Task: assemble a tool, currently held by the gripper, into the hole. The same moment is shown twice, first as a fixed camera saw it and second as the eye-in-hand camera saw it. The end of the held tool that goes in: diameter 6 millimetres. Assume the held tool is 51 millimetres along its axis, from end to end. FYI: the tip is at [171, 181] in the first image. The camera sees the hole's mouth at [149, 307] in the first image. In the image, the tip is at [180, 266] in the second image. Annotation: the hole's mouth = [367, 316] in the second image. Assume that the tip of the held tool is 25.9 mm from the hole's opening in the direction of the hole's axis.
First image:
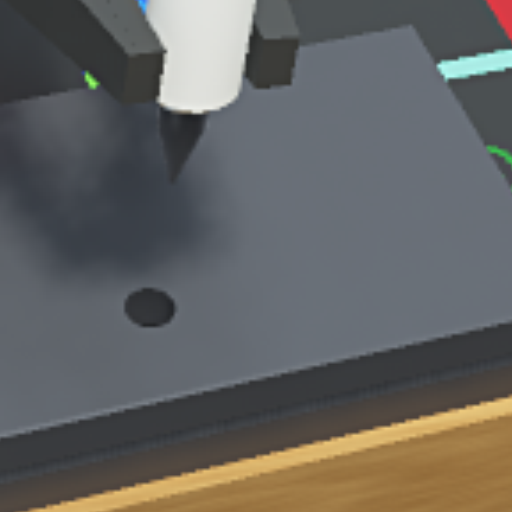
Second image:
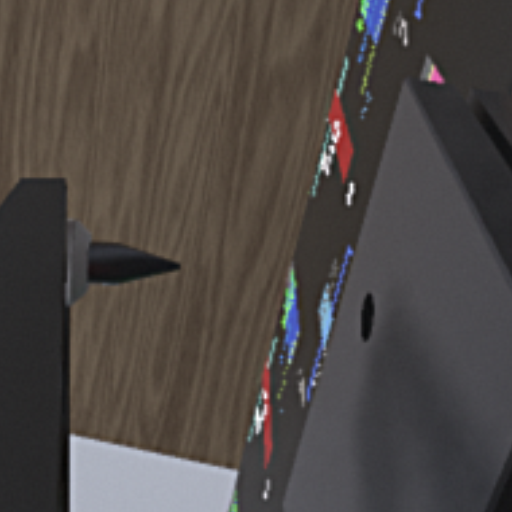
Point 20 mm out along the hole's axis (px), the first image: [157, 196]
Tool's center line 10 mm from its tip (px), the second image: [110, 263]
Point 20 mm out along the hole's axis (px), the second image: [221, 287]
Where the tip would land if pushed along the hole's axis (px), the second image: [363, 302]
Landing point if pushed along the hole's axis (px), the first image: [160, 327]
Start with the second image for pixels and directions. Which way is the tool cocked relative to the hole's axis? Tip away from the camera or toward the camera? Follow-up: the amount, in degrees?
0°
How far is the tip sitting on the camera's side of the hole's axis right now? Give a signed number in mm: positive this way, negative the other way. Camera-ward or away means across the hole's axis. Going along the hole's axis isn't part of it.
-2.8
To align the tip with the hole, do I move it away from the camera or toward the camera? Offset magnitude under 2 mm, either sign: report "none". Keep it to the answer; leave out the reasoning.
Toward
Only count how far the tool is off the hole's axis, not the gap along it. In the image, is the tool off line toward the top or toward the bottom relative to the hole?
Toward the top
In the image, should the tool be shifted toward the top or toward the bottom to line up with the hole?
Toward the bottom
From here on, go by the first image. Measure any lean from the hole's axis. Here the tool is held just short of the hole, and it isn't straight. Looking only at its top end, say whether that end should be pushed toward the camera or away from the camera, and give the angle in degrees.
Toward the camera, 7°
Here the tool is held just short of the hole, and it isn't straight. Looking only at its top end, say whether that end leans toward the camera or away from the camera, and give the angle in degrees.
Away from the camera, 7°
